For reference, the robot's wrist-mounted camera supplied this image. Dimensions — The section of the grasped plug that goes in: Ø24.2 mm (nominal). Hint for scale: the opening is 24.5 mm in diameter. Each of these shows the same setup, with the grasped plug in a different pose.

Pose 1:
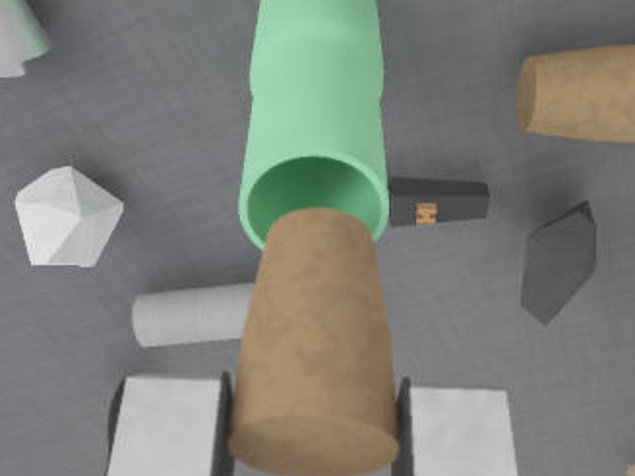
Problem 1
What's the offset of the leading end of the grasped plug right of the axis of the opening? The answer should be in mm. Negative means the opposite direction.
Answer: 1.2

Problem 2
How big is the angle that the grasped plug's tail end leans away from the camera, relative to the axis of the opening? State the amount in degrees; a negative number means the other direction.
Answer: 10.5

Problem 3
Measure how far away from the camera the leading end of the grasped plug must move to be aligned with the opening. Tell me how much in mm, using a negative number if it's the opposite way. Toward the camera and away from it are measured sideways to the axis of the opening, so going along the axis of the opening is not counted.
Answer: -2.8

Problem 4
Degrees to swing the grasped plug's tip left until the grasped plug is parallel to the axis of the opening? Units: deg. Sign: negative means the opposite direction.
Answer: 0.8
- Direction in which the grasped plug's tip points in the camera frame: [0.04, -0.83, 0.56]
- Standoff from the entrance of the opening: 5.1 mm

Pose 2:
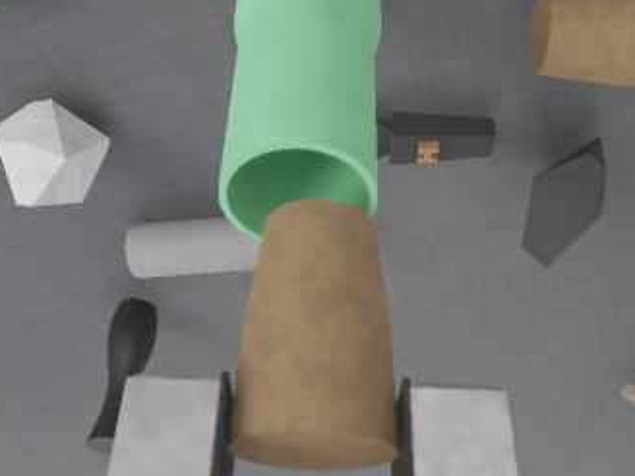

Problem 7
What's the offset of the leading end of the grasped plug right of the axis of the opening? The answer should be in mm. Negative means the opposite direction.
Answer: 4.0

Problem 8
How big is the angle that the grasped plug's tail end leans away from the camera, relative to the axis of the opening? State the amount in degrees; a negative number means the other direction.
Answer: 8.4

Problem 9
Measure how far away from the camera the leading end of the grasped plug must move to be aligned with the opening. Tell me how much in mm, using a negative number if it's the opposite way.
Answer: -4.5

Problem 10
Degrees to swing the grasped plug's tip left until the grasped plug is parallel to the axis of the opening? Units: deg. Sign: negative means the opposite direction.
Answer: -0.3
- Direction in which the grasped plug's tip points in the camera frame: [0.04, -0.90, 0.43]
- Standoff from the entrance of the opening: 2.4 mm

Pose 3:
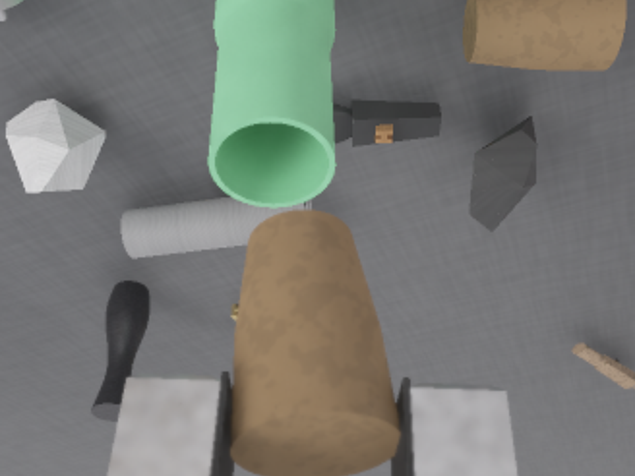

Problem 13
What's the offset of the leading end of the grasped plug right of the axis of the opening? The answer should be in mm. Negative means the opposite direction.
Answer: 5.7

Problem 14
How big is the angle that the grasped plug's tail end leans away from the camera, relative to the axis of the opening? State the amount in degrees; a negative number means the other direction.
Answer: -0.8

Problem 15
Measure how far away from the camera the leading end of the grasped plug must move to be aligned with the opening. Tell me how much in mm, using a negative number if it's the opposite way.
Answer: 10.0

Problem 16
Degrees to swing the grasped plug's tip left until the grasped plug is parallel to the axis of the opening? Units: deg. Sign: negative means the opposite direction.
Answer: -3.1
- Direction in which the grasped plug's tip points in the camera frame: [-0.06, -0.82, 0.57]
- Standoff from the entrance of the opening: 29.4 mm

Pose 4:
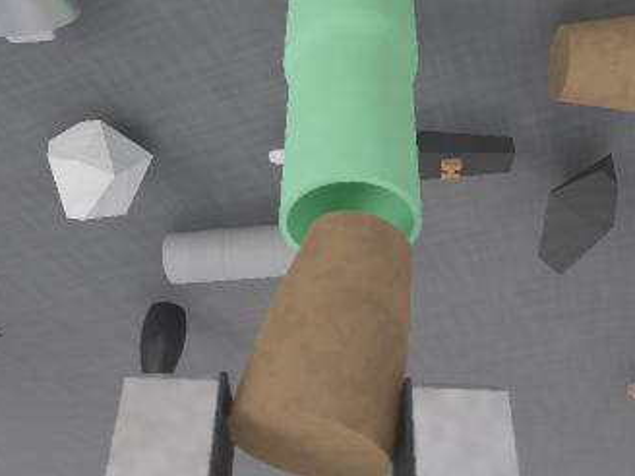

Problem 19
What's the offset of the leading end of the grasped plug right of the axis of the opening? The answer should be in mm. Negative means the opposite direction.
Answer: 1.7

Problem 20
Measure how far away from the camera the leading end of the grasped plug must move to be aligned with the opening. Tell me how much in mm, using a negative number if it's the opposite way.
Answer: 5.3

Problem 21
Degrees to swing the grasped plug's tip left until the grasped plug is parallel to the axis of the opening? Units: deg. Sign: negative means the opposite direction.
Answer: 12.0
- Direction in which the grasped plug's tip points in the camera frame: [0.25, -0.81, 0.54]
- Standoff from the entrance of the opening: 9.2 mm

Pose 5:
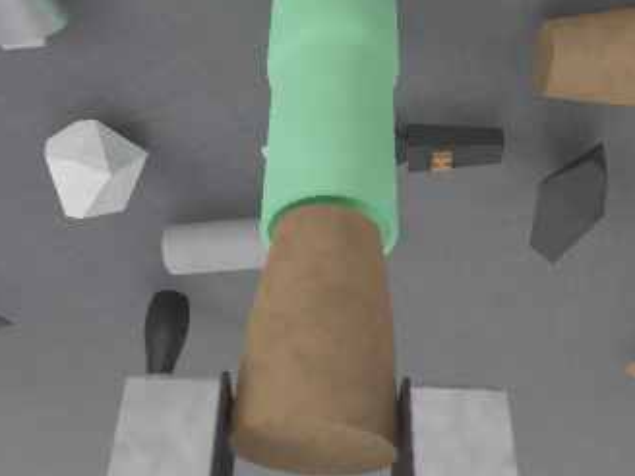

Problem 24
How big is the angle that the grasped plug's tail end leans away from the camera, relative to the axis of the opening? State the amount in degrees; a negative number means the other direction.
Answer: 0.7

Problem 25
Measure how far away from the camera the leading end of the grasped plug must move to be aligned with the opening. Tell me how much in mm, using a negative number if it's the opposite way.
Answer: 11.9

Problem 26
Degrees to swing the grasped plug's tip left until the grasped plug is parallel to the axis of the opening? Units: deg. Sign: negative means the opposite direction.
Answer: 2.4
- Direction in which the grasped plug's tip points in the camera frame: [0.08, -0.86, 0.51]
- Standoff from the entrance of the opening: 9.2 mm

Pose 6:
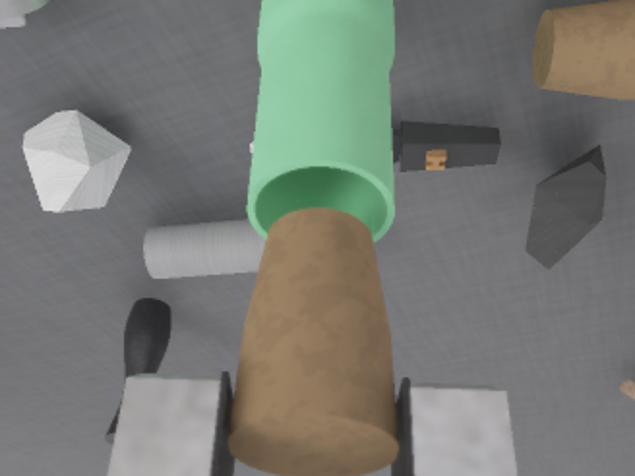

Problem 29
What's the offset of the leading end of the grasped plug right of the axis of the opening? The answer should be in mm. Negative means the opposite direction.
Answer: 0.0

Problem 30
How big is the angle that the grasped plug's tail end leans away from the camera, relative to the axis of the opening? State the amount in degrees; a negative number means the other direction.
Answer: 0.0

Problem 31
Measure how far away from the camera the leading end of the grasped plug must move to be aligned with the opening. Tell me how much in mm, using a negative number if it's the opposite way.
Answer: 0.0

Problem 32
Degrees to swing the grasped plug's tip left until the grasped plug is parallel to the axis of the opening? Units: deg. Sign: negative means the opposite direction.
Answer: 0.0
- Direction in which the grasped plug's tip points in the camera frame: [0.04, -0.83, 0.56]
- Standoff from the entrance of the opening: 6.9 mm

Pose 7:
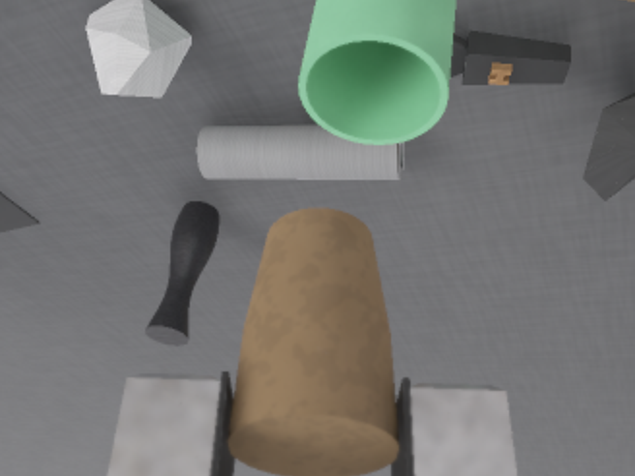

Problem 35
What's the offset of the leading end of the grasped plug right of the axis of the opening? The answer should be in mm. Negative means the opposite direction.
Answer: -5.0

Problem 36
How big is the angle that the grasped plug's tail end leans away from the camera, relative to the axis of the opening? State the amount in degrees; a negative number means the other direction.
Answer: -5.1

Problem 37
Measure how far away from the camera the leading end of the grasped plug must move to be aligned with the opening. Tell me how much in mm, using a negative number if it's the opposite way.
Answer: -11.7

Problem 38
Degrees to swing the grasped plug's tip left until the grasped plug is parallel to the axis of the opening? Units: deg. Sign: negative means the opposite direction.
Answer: -6.6
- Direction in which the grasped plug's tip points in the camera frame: [0.04, -0.83, 0.56]
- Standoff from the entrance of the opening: 26.0 mm

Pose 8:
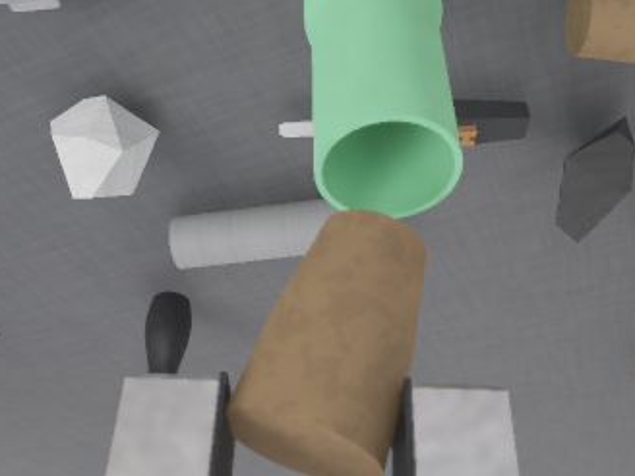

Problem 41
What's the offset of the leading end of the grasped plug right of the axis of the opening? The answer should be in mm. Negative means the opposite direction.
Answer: -3.6

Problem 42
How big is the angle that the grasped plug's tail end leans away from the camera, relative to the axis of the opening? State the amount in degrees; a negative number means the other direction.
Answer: 1.1

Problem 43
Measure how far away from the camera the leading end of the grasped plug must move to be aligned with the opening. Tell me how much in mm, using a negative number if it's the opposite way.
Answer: -2.3

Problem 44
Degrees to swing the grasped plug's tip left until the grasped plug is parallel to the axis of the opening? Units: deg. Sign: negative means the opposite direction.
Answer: 19.7
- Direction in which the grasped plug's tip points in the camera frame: [0.33, -0.81, 0.48]
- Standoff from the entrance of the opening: 14.9 mm
